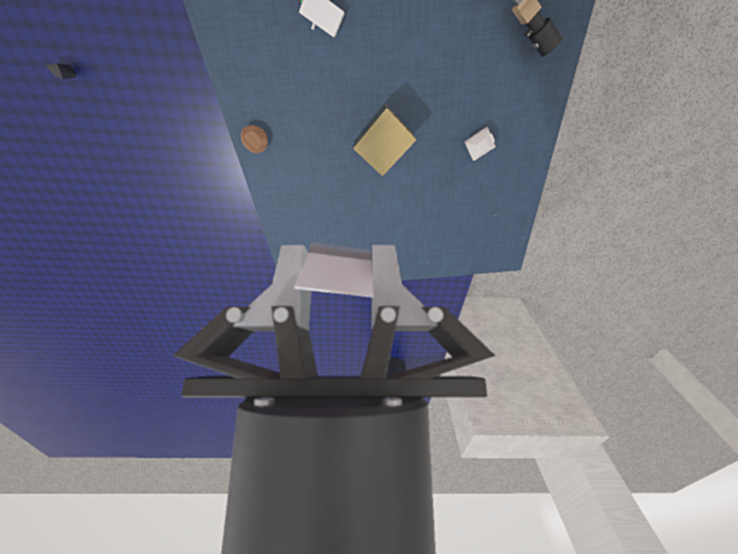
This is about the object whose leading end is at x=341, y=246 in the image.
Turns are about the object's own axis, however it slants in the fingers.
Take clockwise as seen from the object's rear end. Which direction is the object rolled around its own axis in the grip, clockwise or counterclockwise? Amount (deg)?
Clockwise, 9 deg
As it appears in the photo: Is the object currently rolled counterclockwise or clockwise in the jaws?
Clockwise
